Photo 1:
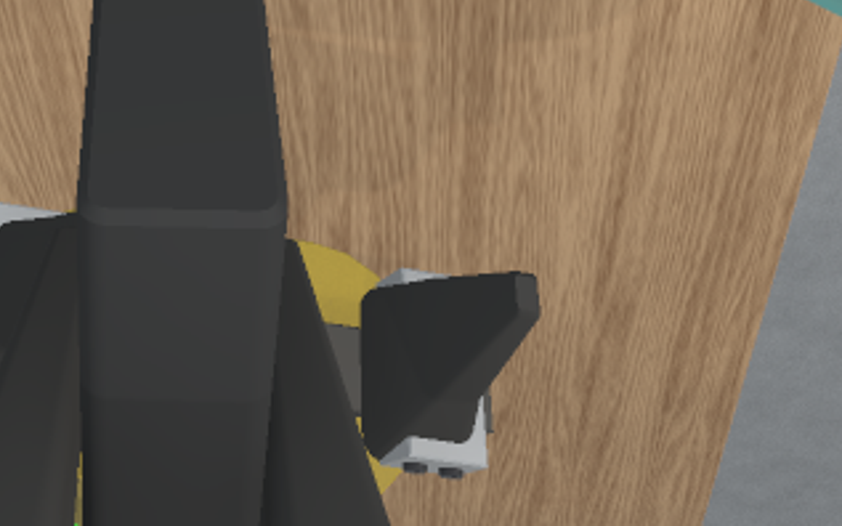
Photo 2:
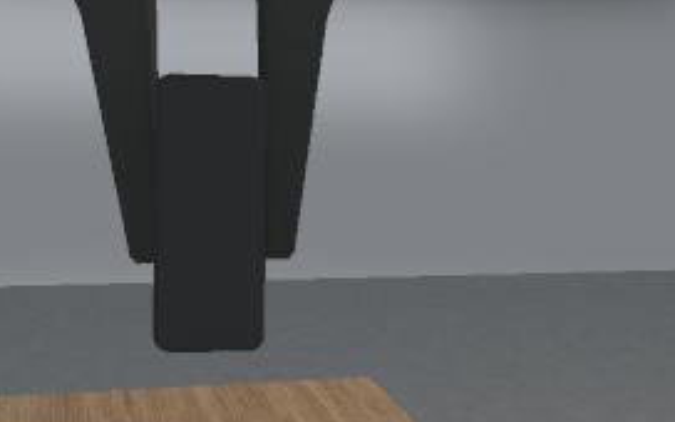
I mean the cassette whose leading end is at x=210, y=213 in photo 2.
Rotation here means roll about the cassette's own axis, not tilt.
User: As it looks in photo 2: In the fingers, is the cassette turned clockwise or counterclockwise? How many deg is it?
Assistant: Clockwise, 2 degrees
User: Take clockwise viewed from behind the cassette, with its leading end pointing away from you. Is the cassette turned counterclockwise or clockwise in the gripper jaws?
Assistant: Counterclockwise
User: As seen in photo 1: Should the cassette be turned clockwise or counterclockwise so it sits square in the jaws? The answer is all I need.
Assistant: Clockwise
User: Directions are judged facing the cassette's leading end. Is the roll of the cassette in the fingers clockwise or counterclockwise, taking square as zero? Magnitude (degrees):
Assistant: Clockwise, 2 degrees
